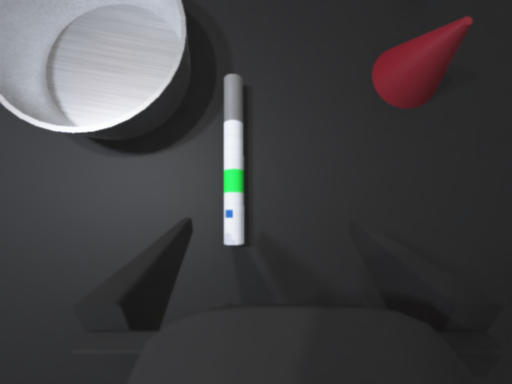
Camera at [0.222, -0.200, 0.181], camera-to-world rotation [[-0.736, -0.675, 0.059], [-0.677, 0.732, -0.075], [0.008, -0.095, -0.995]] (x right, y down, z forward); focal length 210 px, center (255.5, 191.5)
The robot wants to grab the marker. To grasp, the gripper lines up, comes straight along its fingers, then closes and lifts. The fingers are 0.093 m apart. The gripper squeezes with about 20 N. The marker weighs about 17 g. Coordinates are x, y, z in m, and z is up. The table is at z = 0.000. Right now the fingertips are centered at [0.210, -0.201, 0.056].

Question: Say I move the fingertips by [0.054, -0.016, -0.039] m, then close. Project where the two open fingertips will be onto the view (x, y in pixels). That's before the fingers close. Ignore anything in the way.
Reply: [171, 160] and [288, 161]

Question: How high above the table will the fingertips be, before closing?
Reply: 0.016 m

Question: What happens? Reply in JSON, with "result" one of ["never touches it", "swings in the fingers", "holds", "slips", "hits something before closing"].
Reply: {"result": "slips"}
